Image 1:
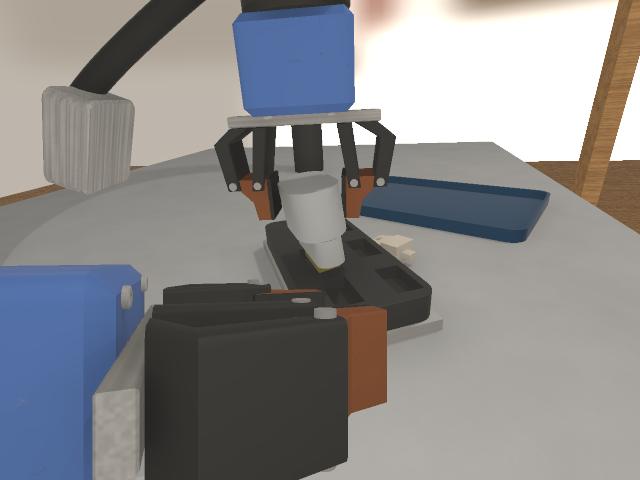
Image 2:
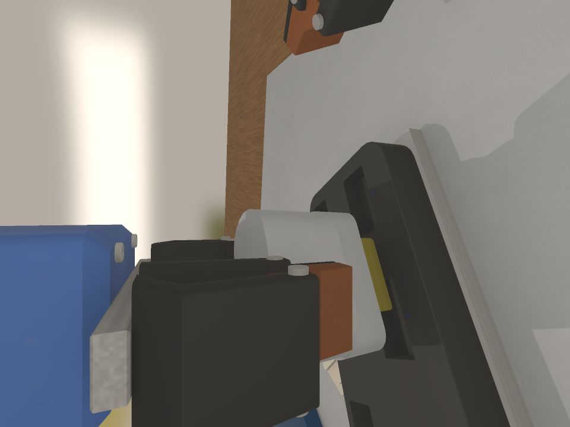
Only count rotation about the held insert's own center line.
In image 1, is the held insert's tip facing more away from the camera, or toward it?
Away
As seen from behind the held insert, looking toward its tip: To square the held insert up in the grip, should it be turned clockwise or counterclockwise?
Clockwise
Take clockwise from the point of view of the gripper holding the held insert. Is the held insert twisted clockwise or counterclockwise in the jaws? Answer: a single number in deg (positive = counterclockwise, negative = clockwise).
23.5
